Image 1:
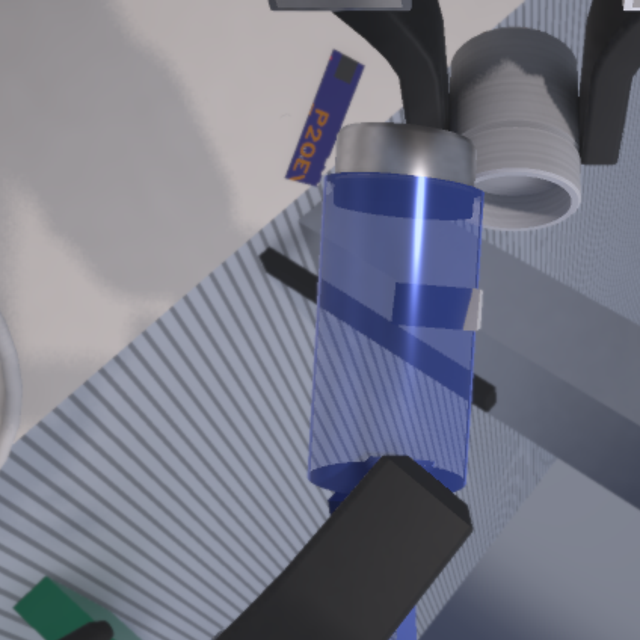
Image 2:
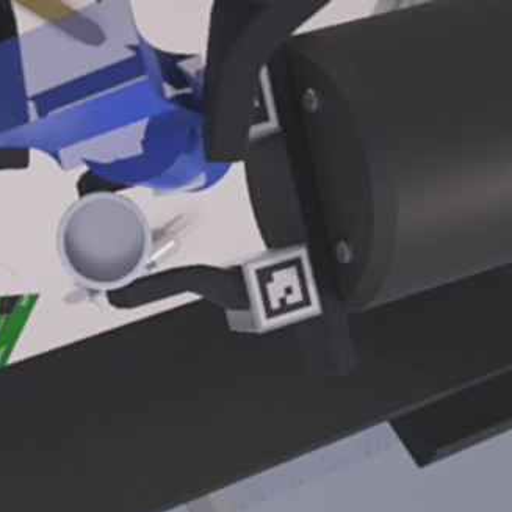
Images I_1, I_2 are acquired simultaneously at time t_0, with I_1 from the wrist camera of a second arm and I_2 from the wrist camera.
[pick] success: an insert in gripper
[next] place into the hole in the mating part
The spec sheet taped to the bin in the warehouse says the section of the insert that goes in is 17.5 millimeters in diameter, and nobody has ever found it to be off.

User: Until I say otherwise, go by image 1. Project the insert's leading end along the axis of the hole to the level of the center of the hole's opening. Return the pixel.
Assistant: (408,116)
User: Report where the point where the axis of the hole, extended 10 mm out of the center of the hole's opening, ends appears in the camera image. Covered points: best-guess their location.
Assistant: (515,264)
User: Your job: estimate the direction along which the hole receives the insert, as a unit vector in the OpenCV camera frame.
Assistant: [0.00, -0.98, 0.22]
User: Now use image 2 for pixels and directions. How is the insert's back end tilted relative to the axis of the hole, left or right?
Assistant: Left
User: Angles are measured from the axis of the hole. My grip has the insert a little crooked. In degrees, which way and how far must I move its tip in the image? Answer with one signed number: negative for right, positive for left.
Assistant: 20°
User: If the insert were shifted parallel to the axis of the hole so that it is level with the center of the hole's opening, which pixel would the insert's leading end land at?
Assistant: (195,146)
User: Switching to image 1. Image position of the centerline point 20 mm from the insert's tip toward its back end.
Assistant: (398,298)
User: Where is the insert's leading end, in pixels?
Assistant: (408,138)
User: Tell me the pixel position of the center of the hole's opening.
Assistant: (514,204)
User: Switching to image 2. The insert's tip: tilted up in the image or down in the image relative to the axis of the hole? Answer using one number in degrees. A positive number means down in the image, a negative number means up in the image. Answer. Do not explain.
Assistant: -1
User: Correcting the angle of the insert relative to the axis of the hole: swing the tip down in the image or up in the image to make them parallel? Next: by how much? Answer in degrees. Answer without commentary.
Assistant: 1° down
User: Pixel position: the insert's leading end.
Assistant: (196,144)
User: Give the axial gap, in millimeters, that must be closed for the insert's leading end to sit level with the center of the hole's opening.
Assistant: 3.0 mm
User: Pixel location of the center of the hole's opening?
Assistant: (103,241)
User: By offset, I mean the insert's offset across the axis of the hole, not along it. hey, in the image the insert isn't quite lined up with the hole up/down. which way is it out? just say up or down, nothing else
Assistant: up
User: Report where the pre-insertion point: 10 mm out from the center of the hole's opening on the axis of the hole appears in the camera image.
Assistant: (103,240)
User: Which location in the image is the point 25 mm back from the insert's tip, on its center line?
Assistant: (162,129)
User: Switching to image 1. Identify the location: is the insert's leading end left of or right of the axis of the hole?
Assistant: Left
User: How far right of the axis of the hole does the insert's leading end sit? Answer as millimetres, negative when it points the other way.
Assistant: -14.9
